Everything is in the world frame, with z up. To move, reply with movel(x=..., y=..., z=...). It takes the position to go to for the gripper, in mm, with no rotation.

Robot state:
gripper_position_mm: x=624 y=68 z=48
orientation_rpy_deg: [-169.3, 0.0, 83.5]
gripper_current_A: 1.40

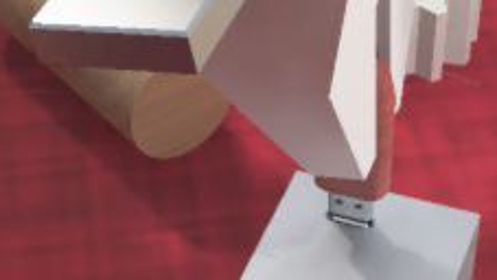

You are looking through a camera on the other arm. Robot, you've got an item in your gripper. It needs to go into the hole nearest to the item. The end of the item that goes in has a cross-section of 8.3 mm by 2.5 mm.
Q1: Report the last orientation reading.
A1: [-169.3, 0.0, 83.5]

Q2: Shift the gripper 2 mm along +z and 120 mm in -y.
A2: movel(x=624, y=-52, z=50)
